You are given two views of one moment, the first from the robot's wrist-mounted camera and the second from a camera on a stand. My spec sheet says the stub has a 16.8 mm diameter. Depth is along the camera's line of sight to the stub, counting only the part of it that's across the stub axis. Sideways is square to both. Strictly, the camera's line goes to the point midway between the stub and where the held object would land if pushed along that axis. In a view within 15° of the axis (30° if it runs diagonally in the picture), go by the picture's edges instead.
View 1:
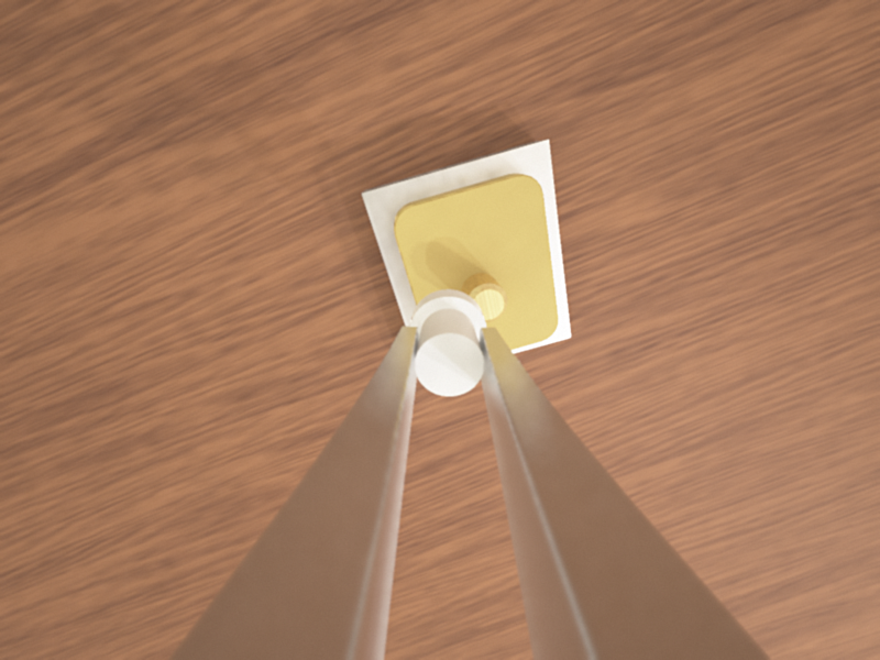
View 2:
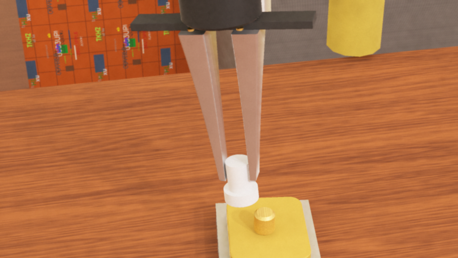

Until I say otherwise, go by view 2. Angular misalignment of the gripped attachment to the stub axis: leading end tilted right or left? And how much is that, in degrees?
5.6 deg right
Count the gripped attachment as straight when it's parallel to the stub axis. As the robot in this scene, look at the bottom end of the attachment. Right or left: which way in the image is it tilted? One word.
right
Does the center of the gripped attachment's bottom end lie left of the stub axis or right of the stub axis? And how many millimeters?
18.0 mm left
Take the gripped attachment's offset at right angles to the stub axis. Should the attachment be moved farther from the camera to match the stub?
No
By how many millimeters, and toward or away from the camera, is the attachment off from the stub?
1.0 mm away from the camera.
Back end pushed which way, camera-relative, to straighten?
Toward the camera.
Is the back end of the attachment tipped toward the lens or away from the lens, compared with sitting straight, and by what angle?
Away from the lens, 5.5°
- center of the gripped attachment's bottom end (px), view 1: (447, 324)
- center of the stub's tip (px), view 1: (488, 305)
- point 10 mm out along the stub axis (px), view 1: (494, 314)
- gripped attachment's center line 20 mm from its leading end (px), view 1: (448, 346)
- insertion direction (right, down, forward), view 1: [-0.11, -0.42, 0.90]
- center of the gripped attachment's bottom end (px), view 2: (241, 198)
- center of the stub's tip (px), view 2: (264, 212)
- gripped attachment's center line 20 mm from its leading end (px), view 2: (239, 176)
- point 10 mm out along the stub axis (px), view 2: (264, 202)
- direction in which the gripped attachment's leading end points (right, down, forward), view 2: [0.10, 0.88, 0.46]
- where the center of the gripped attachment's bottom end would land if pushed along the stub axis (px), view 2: (241, 210)
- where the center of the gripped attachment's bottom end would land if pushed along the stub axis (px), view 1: (443, 311)
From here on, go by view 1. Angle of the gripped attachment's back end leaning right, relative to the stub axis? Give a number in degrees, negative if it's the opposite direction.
-4.0
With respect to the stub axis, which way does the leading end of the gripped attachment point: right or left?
right
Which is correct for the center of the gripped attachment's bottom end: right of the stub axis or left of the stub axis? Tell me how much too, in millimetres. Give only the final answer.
17.1 mm left
